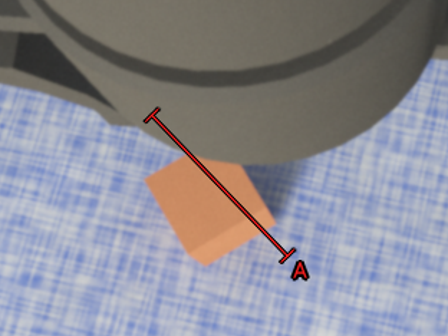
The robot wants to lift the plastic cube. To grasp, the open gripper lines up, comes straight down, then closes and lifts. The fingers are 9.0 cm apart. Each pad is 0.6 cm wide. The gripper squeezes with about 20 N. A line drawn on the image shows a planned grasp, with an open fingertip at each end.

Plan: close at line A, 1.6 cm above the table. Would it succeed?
Yes.
